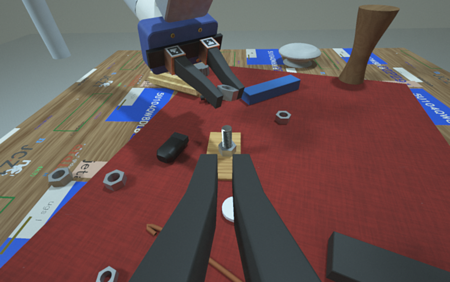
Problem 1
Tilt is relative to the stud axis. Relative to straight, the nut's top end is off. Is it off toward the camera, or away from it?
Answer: away
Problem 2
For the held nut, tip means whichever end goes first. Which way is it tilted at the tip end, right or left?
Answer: left
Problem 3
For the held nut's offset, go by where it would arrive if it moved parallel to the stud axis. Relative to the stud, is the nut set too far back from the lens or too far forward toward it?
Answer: Too far back from the lens, 4 mm.
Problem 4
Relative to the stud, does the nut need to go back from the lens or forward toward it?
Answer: Forward toward the lens, 4 mm.
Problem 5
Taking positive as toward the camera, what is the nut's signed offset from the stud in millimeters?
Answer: -4 mm
